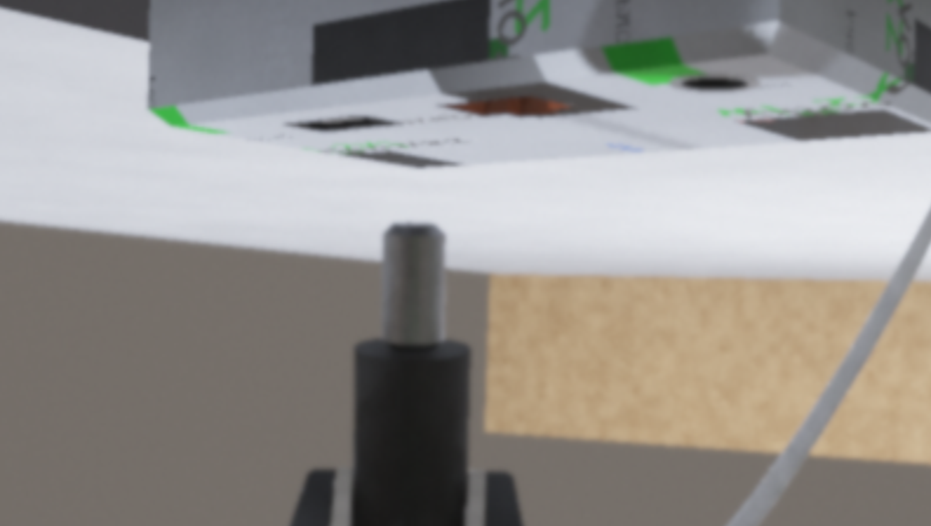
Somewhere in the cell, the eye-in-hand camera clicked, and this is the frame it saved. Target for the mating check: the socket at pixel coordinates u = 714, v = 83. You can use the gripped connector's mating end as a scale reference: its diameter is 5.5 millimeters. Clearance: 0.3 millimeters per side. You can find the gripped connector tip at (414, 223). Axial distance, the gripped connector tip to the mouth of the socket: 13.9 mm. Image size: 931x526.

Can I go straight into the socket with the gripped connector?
Not yet. Tilt the gripped connector's rear end 10° toward the camera, pivoting on its tip. Move the gripped connector 26 mm right and 4 mm away from the camera. Then slide it straight in.
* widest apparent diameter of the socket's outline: 67 px
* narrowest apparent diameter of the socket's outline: 13 px
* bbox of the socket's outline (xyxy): [681, 76, 748, 90]
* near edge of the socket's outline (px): (719, 76)
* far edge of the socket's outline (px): (710, 90)
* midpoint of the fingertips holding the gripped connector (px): (412, 478)
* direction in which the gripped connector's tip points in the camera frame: [0.04, -0.98, -0.18]
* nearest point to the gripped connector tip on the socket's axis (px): (709, 236)
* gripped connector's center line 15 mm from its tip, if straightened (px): (409, 395)
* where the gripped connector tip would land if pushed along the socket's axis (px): (419, 63)
